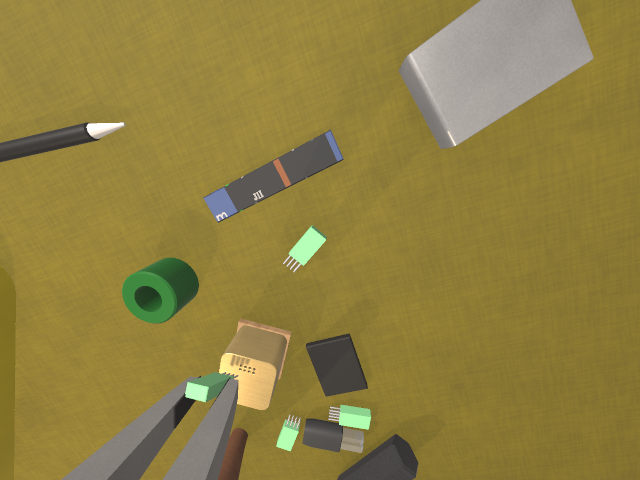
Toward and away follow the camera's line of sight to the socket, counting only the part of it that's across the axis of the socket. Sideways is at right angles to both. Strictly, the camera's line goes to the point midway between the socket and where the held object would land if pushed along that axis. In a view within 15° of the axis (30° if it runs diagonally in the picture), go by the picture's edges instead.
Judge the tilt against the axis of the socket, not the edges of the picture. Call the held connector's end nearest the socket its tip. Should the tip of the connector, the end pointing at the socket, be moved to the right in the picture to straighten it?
No
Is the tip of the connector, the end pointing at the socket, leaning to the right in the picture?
Yes
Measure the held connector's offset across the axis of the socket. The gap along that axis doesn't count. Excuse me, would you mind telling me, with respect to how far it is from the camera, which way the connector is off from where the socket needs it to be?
Too far from the camera
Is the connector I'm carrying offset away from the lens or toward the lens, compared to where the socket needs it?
It's offset away from the lens.
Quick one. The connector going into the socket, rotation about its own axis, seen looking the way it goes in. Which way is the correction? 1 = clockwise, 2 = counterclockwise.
1
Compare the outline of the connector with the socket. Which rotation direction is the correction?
Clockwise
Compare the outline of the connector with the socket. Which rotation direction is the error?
Counterclockwise
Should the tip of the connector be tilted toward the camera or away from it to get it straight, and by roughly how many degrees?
Toward the camera, 24°
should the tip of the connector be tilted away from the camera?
no
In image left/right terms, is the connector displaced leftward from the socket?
Yes
